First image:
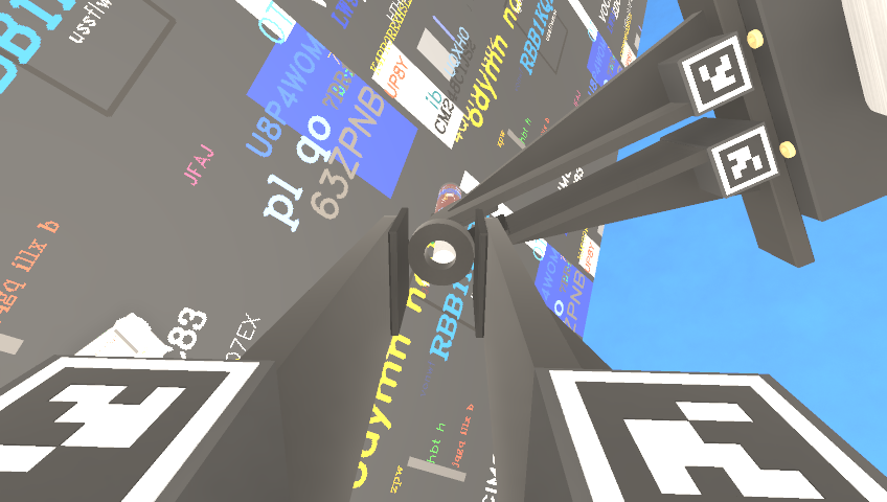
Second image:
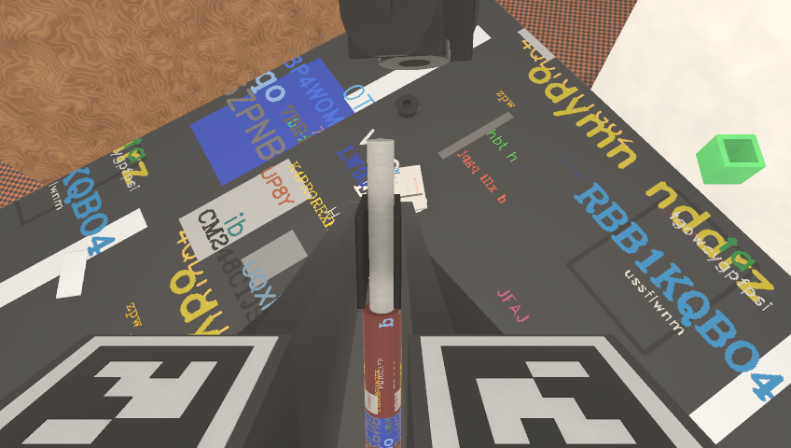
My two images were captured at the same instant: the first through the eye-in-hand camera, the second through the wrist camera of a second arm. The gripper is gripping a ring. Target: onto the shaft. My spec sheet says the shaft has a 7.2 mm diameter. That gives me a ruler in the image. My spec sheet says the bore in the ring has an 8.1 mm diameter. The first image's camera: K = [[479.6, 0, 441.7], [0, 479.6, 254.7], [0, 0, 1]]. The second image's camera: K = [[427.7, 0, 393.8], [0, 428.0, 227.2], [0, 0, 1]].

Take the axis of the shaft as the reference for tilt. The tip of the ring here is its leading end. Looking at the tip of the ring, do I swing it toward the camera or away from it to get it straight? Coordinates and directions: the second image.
Away
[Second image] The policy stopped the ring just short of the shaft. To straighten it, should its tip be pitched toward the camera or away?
Its tip should be pitched away from the camera.
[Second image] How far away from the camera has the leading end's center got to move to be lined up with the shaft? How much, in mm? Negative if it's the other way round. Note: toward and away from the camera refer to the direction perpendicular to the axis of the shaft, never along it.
4.4
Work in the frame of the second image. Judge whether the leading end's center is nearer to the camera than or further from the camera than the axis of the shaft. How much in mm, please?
nearer, 4.4 mm
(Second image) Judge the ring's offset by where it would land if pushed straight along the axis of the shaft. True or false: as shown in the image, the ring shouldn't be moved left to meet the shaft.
False
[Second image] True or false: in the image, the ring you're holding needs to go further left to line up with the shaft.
True
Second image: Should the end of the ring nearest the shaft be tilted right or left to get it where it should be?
left
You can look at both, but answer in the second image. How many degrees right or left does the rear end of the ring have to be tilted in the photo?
2° right.
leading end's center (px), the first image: (442, 249)
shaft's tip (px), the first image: (443, 261)
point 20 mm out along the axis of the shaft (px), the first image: (441, 285)
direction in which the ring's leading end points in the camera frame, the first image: [0.14, -0.39, 0.91]
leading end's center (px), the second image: (414, 63)
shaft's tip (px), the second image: (380, 140)
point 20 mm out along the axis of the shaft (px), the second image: (379, 59)
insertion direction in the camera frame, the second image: [0.00, 0.95, 0.30]
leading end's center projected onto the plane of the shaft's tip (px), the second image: (413, 141)
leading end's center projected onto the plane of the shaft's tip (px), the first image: (444, 230)
